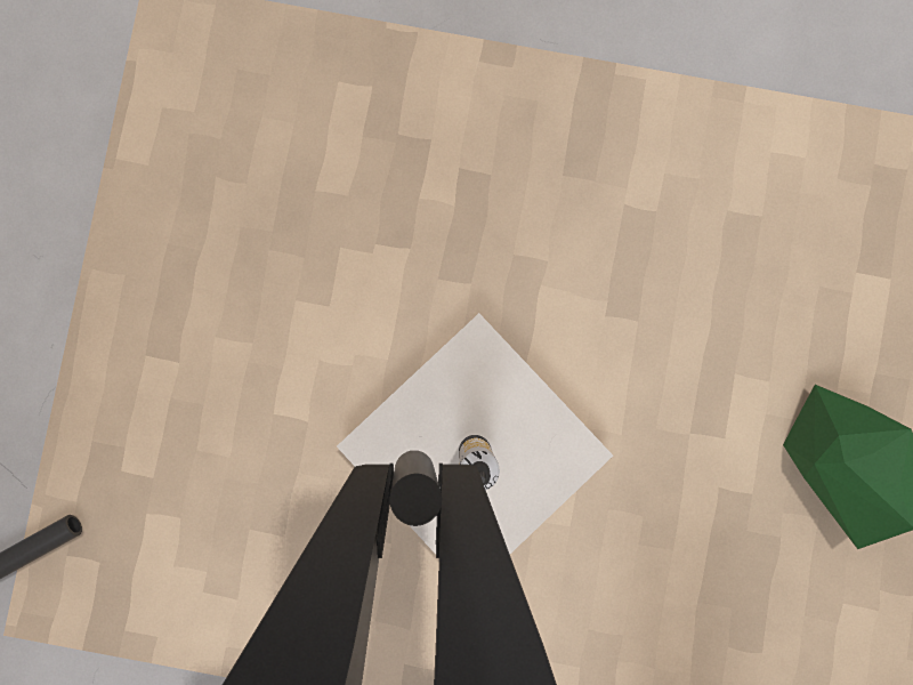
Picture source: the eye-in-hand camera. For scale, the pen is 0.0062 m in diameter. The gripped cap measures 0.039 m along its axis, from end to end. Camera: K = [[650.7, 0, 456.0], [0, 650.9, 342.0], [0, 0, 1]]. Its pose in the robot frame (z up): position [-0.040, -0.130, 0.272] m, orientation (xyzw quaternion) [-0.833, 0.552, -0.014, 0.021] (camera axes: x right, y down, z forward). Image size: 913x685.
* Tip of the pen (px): (481, 479)

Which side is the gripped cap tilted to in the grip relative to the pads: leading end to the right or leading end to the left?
Left

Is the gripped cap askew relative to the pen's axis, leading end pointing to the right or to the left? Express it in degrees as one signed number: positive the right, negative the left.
-4

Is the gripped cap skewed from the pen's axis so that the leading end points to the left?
Yes

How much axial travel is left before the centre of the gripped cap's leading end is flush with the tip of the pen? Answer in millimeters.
Unclear when looking along the axis: about 17 to 36 mm. A side view would help.

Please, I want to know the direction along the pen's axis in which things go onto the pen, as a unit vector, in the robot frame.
[0.00, 0.00, -1.00]
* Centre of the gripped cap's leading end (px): (414, 469)

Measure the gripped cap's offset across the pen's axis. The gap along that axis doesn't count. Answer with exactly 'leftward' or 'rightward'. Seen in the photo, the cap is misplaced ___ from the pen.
leftward

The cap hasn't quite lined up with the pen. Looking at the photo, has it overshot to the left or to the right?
It has overshot to the left.

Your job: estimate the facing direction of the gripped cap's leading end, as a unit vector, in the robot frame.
[-0.03, 0.07, -1.00]

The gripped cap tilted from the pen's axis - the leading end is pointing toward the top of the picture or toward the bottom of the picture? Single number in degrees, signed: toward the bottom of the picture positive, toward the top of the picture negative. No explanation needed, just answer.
0

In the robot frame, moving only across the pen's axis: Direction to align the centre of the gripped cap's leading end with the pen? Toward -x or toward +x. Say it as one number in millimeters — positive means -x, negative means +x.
-1.0
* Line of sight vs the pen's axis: 9°
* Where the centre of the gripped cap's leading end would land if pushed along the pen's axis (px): (419, 457)
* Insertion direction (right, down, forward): [0.00, 0.05, 1.00]

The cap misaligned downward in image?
No

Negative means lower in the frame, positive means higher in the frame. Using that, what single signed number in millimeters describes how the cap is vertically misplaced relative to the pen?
+6.3 mm
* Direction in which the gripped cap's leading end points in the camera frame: [-0.07, 0.05, 1.00]

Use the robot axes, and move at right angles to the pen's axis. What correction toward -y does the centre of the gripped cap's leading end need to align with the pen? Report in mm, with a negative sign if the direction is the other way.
18.5
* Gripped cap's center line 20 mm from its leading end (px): (415, 483)
